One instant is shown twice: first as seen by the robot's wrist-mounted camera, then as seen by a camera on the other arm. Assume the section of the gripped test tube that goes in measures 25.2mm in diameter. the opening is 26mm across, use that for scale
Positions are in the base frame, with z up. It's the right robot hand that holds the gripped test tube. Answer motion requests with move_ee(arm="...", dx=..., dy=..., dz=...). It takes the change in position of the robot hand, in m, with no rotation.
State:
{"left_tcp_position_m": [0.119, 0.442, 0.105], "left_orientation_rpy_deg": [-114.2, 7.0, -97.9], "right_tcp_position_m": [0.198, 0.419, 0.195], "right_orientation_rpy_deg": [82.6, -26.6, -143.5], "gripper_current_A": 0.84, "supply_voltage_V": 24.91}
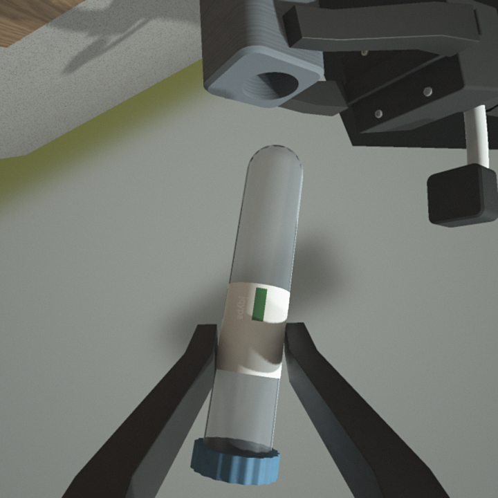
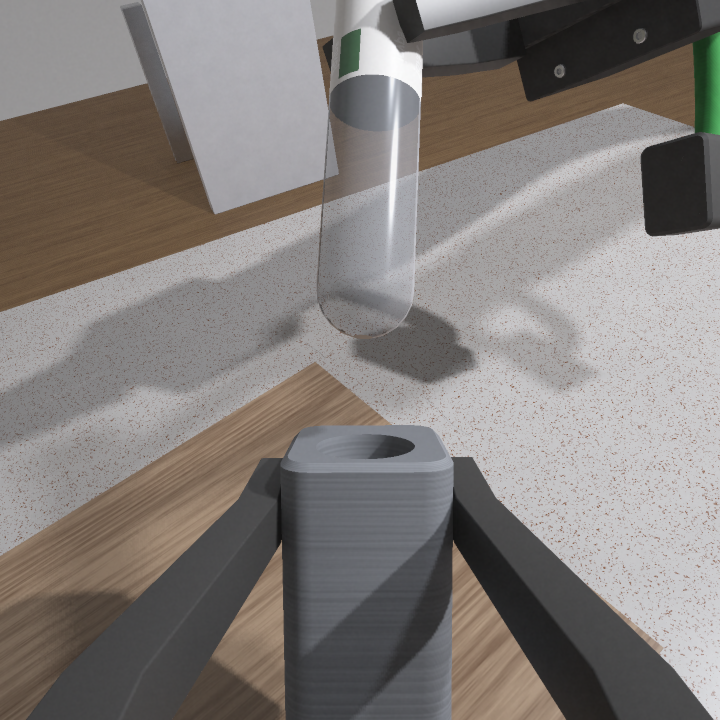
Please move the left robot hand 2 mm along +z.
move_ee(arm="left", dx=0.000, dy=0.000, dz=0.002)
